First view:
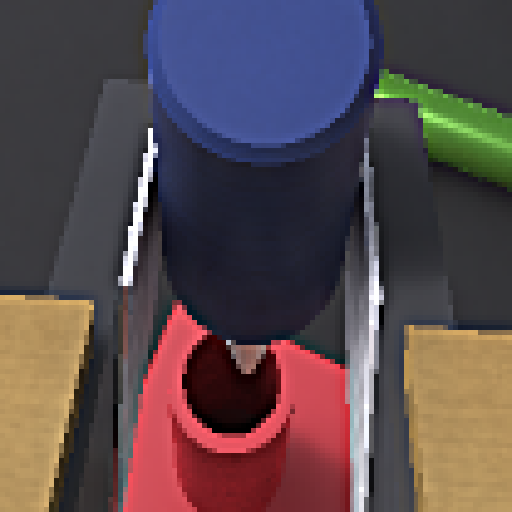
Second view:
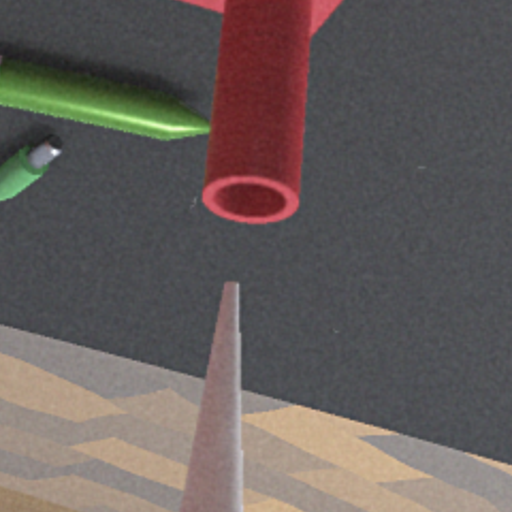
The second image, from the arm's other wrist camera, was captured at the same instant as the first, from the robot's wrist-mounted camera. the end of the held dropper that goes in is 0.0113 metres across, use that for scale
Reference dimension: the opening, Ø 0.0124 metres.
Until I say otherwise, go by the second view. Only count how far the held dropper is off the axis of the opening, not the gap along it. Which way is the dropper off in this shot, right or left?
It's off to the left.
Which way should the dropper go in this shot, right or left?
It should go right.
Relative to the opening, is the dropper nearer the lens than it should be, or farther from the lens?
Nearer
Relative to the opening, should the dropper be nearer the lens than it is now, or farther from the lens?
Farther
